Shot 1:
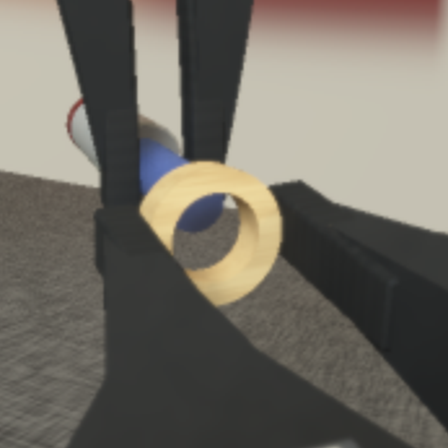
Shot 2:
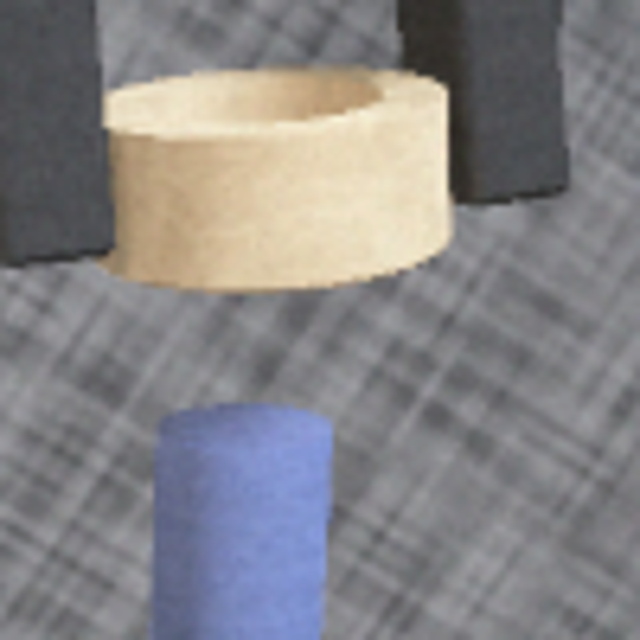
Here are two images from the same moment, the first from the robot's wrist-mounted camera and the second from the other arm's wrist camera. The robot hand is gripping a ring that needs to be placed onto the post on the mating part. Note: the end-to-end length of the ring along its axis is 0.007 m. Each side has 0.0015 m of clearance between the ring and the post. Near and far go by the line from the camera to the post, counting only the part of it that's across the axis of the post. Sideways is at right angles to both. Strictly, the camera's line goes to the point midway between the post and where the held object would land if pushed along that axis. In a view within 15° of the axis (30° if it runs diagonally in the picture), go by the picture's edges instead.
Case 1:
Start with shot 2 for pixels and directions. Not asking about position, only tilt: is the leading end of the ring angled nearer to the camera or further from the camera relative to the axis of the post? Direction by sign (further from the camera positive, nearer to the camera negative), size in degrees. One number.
3
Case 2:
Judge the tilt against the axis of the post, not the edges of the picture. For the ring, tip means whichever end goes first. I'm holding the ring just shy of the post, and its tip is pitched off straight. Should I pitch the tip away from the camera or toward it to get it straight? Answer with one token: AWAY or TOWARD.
TOWARD
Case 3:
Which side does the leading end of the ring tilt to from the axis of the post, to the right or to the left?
right
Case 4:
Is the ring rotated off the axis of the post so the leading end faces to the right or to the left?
right
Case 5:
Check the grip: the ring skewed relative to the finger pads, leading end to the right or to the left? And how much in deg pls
0 degrees
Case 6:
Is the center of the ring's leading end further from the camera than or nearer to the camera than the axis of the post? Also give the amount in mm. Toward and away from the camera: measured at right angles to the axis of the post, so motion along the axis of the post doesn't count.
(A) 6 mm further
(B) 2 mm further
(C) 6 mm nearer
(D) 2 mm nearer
B
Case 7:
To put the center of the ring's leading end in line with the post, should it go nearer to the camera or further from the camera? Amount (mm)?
nearer, 2 mm
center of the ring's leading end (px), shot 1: [199, 227]
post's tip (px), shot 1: [195, 202]
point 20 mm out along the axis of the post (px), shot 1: [233, 233]
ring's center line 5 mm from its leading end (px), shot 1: [210, 234]
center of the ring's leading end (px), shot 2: [269, 246]
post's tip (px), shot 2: [244, 427]
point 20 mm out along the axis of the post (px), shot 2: [248, 32]
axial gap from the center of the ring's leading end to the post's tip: 9 mm
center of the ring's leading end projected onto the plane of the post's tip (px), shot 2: [265, 416]
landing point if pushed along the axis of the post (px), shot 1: [184, 214]
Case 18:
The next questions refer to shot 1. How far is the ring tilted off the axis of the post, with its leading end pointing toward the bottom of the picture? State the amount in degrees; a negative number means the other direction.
2
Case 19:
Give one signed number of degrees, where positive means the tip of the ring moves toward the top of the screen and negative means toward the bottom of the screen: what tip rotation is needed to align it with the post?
2
